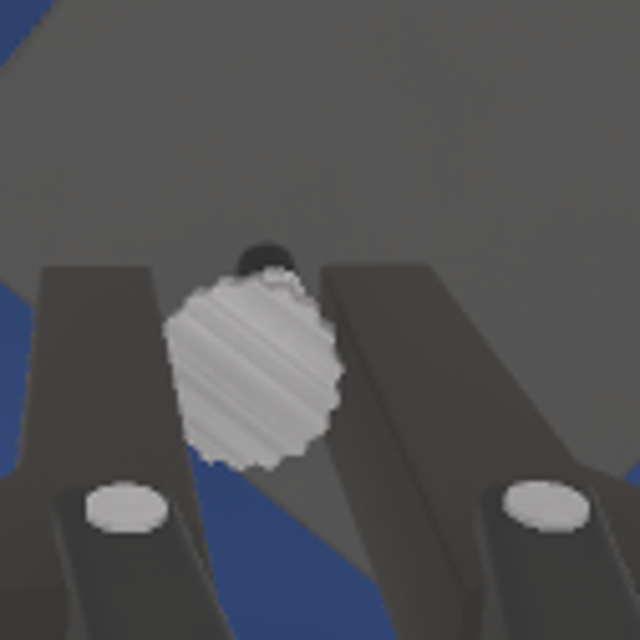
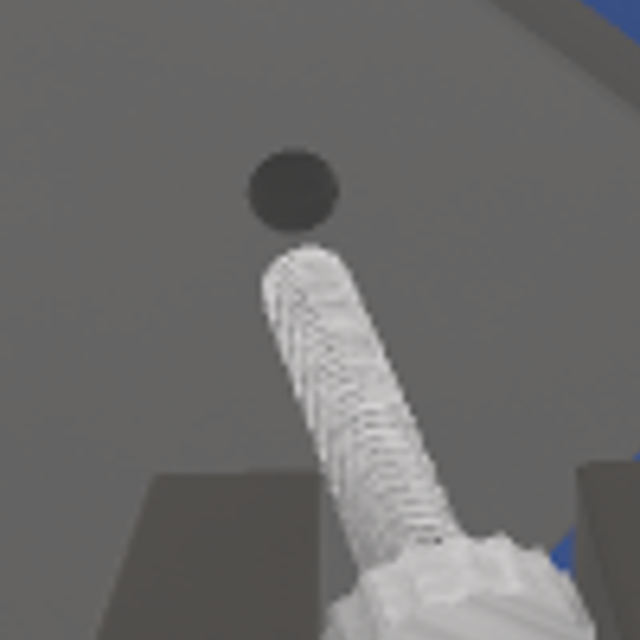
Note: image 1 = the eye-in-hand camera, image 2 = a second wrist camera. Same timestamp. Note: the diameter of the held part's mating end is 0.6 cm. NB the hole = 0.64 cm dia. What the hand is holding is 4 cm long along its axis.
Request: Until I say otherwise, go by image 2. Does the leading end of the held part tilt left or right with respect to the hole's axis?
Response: left
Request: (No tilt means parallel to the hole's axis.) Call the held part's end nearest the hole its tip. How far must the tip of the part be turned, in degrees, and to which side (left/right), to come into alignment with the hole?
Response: 6.3 degrees, right
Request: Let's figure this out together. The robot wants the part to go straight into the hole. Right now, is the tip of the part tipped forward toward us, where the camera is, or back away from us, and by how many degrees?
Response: Forward toward us, 7.1 degrees.
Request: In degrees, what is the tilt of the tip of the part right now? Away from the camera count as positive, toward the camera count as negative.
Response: -7.1°
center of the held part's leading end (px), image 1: (276, 298)
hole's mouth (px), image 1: (266, 272)
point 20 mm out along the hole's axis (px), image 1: (279, 322)
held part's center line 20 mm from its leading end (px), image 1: (263, 332)
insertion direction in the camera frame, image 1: [0.07, -0.23, 0.97]
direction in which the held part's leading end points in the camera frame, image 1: [0.19, -0.12, 0.97]
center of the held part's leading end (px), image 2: (305, 283)
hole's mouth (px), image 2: (293, 192)
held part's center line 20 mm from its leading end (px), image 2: (376, 464)
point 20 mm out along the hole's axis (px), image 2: (315, 319)
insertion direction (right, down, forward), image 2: [-0.16, -0.38, 0.91]
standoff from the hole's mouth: 13.5 mm
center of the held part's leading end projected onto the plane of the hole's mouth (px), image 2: (291, 201)
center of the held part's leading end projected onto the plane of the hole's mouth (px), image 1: (268, 265)
